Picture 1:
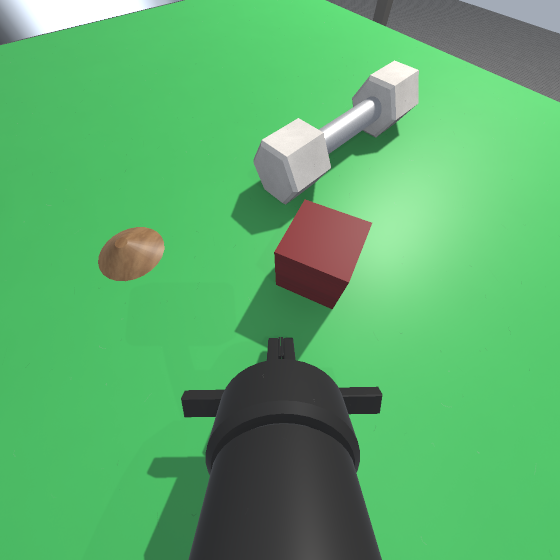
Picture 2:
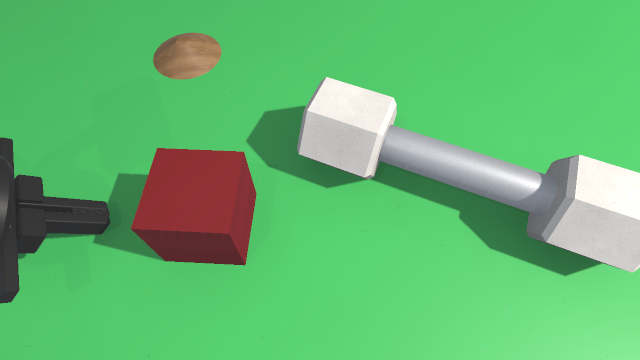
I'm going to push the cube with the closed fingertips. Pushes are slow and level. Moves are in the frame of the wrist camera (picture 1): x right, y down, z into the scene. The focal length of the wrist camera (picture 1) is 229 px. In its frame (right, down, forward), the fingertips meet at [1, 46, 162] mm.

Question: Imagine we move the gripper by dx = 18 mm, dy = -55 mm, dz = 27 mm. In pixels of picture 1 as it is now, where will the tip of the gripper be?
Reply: [303, 268]

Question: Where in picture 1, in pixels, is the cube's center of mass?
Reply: [319, 256]

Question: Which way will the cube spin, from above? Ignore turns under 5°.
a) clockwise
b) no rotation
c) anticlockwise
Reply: a
